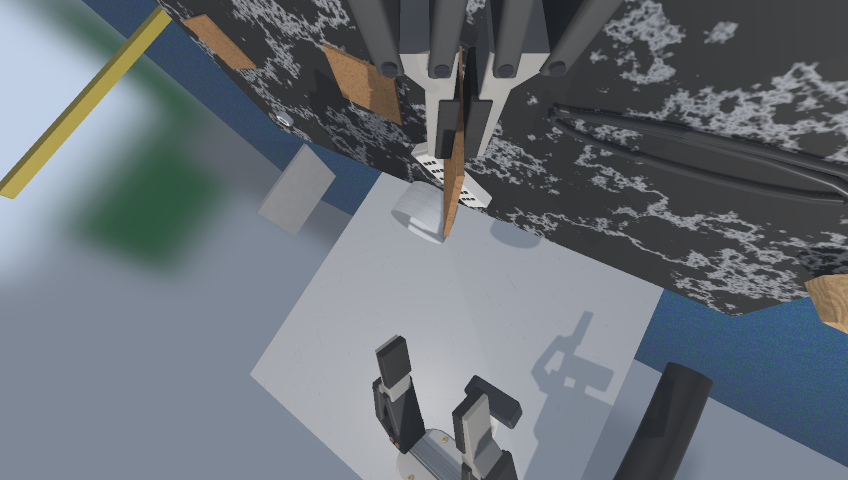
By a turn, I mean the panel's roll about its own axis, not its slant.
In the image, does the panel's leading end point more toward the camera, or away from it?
away
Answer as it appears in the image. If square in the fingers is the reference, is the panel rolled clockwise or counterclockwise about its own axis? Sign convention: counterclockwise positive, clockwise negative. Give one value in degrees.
-2
